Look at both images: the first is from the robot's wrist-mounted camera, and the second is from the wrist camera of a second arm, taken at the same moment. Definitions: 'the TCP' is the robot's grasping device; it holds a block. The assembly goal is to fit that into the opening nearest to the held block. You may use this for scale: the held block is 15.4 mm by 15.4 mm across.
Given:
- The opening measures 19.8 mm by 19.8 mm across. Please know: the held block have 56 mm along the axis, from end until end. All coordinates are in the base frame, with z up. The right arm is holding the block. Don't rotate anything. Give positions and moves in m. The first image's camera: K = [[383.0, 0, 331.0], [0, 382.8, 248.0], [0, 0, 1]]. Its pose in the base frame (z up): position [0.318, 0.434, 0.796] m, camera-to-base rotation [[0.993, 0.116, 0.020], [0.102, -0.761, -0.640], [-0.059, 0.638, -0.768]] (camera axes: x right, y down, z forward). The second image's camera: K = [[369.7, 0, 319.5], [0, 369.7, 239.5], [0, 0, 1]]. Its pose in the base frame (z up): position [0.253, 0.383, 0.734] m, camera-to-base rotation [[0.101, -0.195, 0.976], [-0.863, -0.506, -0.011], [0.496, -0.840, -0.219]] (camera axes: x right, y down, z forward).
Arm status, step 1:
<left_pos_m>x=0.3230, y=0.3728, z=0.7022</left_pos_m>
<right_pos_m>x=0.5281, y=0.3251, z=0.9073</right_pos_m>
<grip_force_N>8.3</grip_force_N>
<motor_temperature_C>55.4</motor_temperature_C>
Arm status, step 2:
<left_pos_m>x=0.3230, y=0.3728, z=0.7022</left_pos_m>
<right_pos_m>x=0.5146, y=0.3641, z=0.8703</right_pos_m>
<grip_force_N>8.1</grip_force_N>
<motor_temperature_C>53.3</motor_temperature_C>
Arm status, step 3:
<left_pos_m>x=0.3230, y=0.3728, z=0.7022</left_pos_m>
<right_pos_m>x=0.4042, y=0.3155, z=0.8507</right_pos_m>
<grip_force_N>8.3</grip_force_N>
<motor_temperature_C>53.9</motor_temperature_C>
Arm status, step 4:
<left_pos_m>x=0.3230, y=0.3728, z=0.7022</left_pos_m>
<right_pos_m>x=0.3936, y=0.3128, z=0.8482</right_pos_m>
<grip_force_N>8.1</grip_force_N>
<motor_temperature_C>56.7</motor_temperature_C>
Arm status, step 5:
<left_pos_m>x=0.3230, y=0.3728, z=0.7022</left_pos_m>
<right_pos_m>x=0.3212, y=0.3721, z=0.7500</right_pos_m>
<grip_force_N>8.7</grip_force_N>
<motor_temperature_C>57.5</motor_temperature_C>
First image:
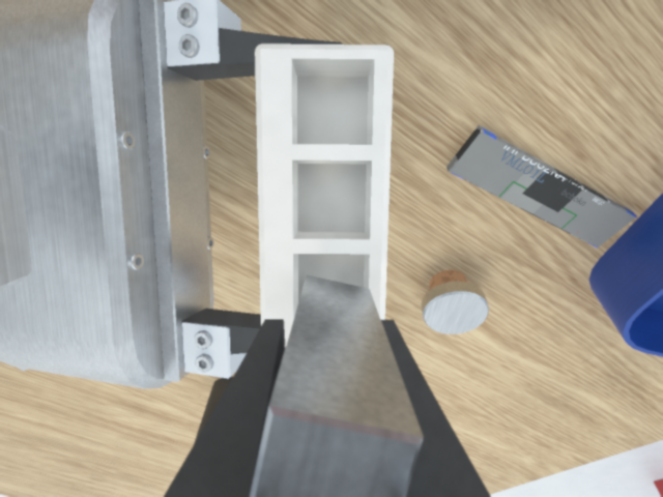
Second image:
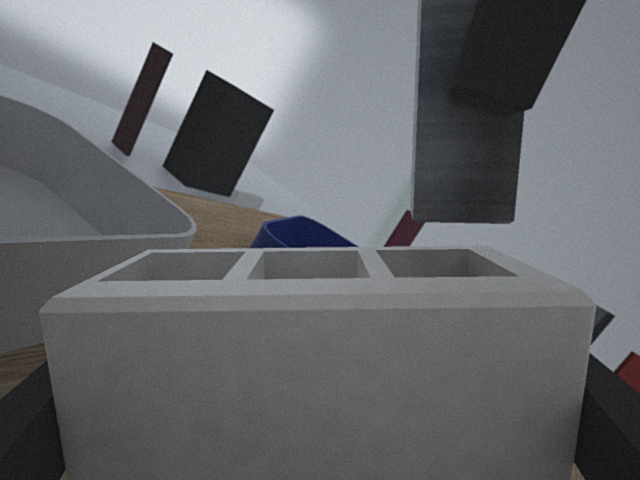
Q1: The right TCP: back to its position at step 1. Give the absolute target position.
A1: x=0.5281, y=0.3251, z=0.9073

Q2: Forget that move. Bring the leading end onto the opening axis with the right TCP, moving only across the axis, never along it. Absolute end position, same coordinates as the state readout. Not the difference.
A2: x=0.3209, y=0.3745, z=0.7486
